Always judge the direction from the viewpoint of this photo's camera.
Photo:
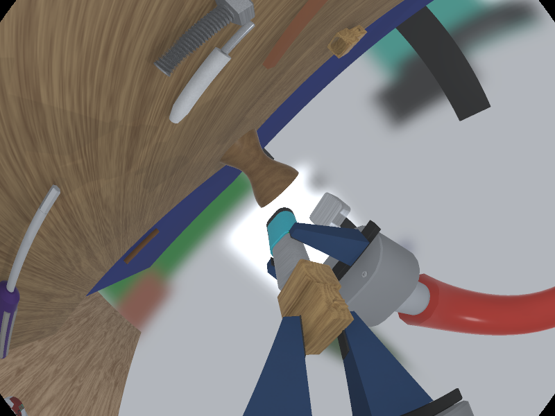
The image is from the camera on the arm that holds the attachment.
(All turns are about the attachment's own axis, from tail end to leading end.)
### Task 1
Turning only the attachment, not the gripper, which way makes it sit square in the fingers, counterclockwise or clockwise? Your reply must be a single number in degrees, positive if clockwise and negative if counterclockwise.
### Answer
-24
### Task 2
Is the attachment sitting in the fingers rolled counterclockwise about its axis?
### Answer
no
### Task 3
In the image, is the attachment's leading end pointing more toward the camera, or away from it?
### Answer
away
